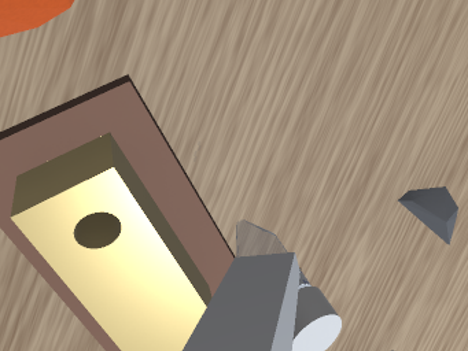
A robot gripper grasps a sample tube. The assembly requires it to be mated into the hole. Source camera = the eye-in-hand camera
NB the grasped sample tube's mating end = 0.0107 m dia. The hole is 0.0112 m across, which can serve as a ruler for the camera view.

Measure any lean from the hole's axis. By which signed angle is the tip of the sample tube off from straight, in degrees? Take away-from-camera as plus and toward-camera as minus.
-8.8°

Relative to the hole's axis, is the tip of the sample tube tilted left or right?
left

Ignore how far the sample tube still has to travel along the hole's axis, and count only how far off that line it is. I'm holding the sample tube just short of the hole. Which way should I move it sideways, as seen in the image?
Left.

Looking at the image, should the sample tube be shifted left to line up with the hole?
Yes

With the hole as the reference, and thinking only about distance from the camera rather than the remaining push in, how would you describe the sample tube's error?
Closer to the camera than the target

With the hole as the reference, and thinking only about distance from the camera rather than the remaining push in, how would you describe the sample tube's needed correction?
Further from the camera

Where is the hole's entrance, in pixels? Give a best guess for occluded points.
(98, 230)

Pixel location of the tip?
(241, 223)

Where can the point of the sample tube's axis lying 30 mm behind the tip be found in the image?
(298, 312)

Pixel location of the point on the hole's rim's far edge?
(102, 247)

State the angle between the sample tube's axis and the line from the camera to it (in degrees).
49.6°

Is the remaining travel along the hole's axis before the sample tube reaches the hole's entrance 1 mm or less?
no

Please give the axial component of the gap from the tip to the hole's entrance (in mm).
18 mm

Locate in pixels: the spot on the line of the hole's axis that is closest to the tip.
(100, 276)

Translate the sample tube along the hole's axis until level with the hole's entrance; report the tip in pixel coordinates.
(225, 185)
